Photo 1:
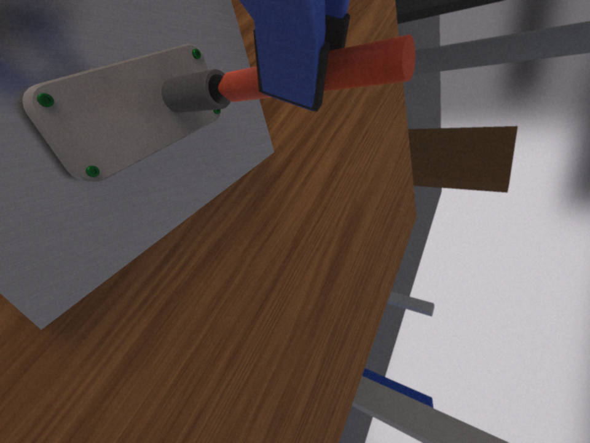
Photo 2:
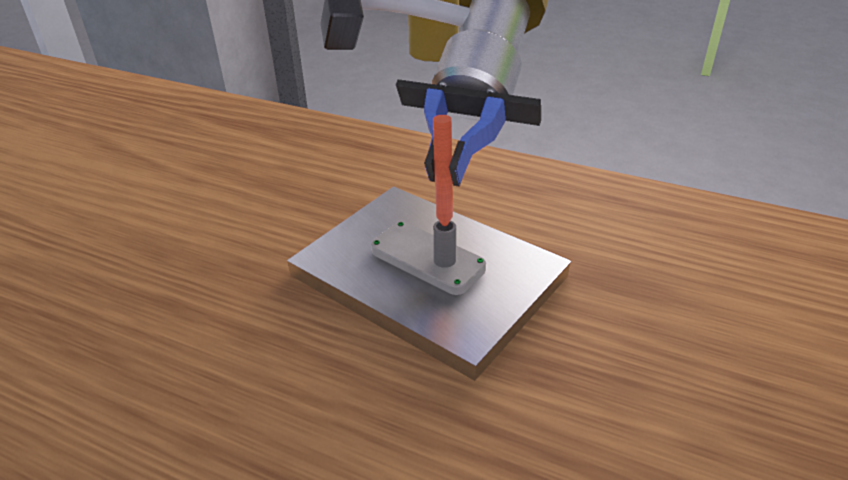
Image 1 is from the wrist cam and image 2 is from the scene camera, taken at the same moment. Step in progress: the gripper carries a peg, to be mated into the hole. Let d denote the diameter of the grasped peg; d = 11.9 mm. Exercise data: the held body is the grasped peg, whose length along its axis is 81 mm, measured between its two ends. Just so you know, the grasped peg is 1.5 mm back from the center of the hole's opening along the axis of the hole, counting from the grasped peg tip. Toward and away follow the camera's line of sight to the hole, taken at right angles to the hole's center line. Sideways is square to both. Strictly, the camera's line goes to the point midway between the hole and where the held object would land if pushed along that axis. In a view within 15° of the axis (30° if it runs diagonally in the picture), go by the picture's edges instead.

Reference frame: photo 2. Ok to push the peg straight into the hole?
Yes. It's lined up and straight, so slide it straight in.
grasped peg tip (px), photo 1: (221, 88)
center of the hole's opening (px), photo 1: (219, 89)
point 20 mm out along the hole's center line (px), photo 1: (252, 84)
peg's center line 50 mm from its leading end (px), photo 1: (316, 73)
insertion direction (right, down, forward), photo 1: [-0.82, -0.14, 0.56]
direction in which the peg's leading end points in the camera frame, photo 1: [-0.80, -0.15, 0.59]
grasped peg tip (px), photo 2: (444, 224)
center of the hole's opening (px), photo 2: (444, 226)
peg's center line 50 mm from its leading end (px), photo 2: (443, 162)
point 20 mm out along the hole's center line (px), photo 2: (444, 202)
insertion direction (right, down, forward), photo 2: [0.02, 0.79, 0.61]
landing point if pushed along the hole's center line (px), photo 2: (444, 225)
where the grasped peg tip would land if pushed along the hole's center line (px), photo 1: (219, 89)
